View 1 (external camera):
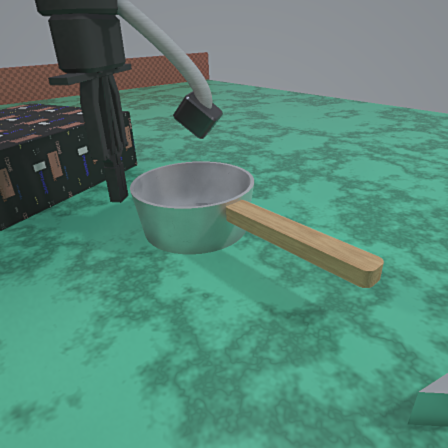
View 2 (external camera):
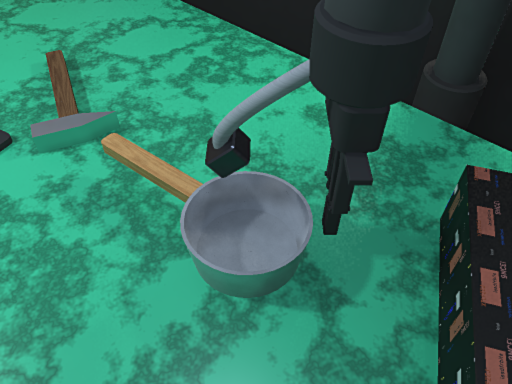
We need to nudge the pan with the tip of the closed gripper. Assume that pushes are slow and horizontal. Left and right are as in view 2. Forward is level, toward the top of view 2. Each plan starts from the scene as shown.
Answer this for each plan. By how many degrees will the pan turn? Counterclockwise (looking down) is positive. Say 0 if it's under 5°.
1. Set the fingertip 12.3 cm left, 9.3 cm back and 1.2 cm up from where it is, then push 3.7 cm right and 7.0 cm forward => 15
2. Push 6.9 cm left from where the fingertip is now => 0
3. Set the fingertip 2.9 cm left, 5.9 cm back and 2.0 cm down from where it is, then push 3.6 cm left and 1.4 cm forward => -10
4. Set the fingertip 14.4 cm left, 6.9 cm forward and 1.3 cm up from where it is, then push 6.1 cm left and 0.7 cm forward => 11
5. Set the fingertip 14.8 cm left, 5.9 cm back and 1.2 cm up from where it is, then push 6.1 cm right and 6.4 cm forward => 0
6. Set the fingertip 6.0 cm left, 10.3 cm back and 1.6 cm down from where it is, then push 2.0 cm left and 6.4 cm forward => 0
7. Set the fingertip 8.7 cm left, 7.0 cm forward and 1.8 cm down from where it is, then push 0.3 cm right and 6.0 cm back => -9
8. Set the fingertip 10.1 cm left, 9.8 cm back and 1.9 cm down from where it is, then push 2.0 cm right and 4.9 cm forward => 11
